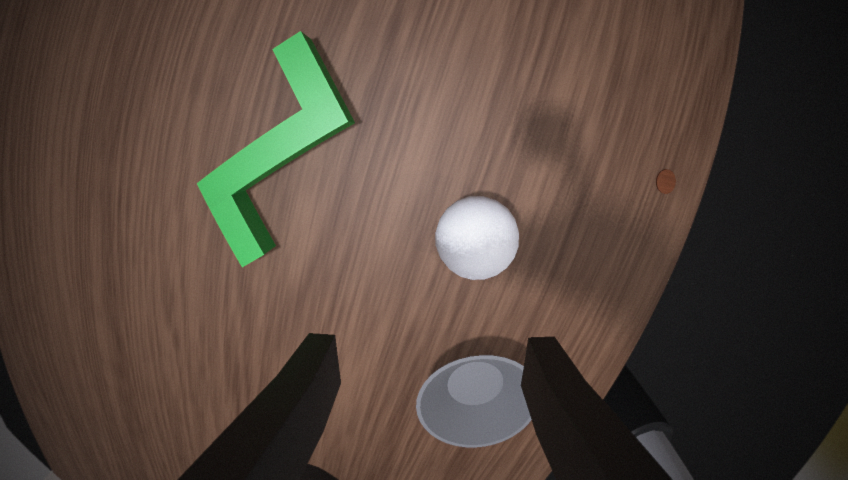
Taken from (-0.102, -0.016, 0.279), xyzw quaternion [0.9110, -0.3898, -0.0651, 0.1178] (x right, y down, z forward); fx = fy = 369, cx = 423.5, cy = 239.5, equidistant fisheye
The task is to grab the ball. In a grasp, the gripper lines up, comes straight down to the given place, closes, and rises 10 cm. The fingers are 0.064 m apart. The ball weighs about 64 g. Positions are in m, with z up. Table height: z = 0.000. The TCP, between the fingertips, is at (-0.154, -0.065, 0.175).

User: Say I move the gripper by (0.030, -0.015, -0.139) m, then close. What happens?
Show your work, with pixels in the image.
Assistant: Open fingertips: (431, 230) and (524, 231)
Their height above the table: 0.036 m
Way in: clear.
The fingers overlap it by 0.023 m from their tips.
Width at the pads: 0.056 m
Once gripped, the pads press on it about 10° from head-on.
Weight: about 64 g
Center of mass: (477, 237), 0.006 m horizontally from the middle of where it's gripped
The pads can hold that.
Answer: It's held firmly, and lifts cleanly.

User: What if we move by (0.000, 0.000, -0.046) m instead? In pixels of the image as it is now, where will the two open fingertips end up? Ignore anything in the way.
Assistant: (361, 304) and (502, 306)

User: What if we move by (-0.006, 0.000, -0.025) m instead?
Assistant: (342, 334) and (499, 337)
